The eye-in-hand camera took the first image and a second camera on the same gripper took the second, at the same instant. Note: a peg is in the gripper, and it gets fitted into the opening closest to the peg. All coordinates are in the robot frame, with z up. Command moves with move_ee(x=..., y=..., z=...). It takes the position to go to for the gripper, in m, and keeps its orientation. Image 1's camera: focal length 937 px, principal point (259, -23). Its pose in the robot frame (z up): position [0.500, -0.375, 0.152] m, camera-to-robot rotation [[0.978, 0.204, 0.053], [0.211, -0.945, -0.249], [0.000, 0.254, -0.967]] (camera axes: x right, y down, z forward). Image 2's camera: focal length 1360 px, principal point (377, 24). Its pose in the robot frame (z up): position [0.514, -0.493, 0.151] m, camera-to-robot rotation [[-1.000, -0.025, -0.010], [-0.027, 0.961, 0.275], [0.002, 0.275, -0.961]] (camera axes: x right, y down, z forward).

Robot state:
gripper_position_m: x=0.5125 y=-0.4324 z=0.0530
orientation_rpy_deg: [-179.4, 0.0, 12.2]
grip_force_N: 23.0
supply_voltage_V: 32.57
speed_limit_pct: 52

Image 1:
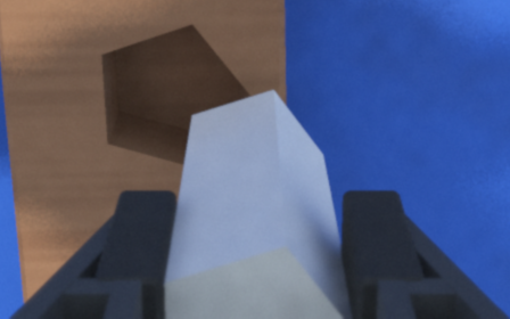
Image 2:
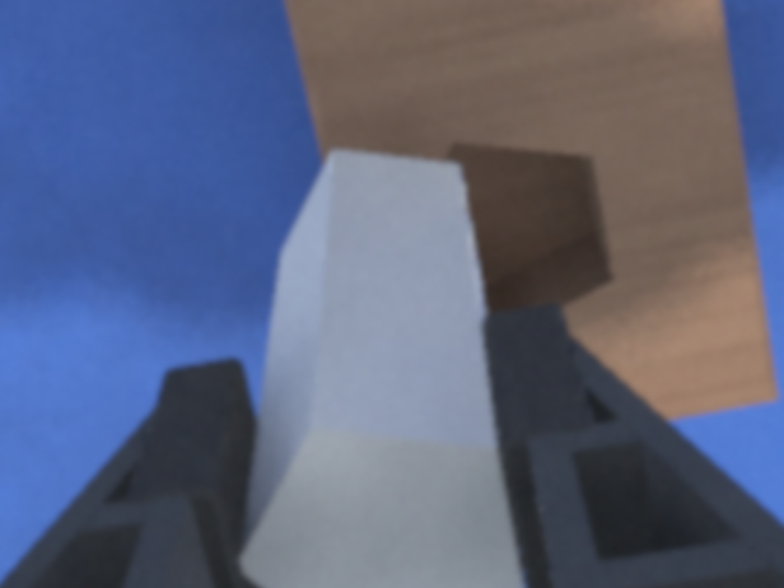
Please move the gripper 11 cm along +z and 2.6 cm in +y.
move_ee(x=0.5125, y=-0.4064, z=0.1630)
